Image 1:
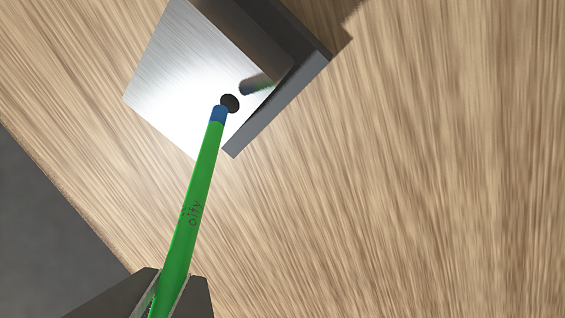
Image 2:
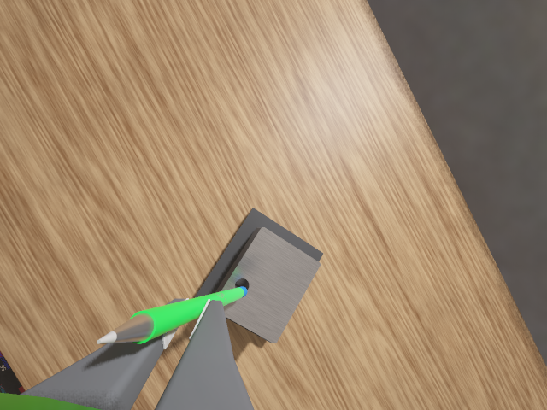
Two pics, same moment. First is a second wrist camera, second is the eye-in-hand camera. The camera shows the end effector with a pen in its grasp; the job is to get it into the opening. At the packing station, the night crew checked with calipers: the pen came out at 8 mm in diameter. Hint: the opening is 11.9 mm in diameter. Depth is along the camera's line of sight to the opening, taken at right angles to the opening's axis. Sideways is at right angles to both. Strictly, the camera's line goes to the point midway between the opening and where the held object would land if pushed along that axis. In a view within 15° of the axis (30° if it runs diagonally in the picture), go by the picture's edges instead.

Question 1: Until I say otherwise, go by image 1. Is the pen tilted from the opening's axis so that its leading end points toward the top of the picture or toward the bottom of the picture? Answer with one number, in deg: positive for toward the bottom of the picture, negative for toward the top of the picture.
-19

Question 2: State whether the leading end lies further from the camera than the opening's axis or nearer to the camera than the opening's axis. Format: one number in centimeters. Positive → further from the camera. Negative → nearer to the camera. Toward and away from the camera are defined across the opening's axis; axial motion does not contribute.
-0.15
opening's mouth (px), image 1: (229, 103)
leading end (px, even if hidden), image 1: (220, 109)
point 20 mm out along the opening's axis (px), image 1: (213, 119)
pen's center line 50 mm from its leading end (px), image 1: (198, 187)
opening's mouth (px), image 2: (242, 285)
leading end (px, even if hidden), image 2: (242, 291)
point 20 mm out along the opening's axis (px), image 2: (243, 292)
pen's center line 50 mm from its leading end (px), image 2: (223, 298)
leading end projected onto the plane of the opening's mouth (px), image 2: (241, 287)
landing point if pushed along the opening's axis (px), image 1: (230, 100)

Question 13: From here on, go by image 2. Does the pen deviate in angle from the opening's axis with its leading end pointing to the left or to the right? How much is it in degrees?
right, 15 deg

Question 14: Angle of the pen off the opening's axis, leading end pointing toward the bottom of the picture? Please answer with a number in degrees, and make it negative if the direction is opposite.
11

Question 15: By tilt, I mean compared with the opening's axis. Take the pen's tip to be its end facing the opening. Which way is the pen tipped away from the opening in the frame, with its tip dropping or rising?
dropping
